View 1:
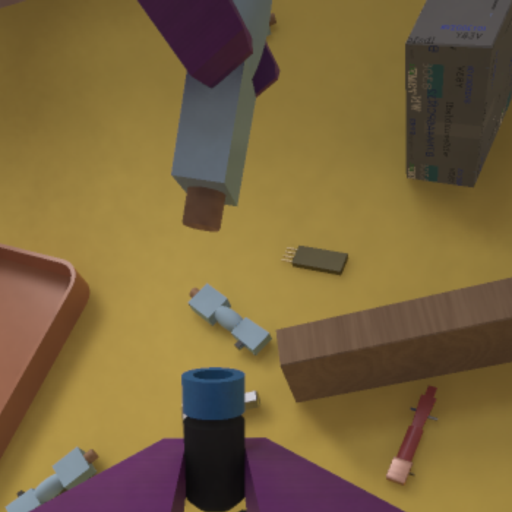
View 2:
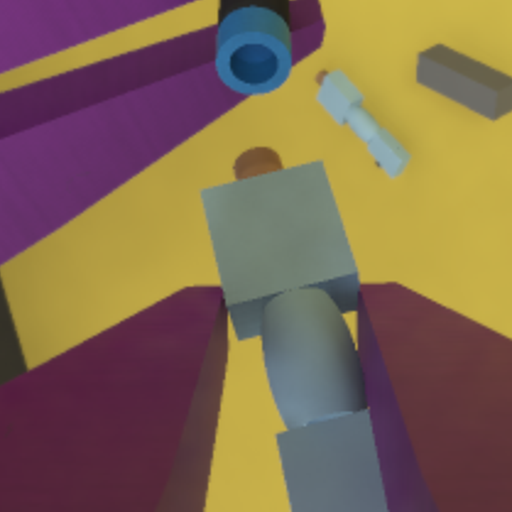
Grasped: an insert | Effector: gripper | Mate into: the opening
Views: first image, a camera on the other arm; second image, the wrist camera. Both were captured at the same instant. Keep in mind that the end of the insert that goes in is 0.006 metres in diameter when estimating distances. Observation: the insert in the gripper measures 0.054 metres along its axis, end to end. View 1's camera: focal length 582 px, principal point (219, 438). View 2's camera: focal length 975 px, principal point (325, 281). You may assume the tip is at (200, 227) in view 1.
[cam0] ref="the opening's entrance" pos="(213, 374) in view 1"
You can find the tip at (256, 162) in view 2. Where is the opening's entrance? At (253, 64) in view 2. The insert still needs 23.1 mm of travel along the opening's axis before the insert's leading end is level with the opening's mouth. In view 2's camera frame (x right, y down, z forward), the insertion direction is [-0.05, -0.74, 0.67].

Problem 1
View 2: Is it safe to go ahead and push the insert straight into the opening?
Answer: No. Swing the insert's rear end 11.8 deg left and 7.5 deg to the near side, pivoting on its tip. Shift the insert 2 mm to the far side. Then slide it straight in.
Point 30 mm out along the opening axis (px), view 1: (209, 178)
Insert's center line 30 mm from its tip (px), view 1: (235, 13)
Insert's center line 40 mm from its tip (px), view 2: (337, 454)
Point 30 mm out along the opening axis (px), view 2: (253, 211)
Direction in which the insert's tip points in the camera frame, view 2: [-0.24, -0.80, 0.54]
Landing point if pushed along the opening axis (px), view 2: (256, 53)
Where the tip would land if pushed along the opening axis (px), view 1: (204, 373)
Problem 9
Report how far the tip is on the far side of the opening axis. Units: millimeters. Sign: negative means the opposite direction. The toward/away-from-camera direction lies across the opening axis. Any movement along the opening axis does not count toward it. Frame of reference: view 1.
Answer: 1
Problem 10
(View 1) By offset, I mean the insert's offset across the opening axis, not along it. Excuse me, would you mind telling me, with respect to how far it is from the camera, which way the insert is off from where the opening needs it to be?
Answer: Too far from the camera
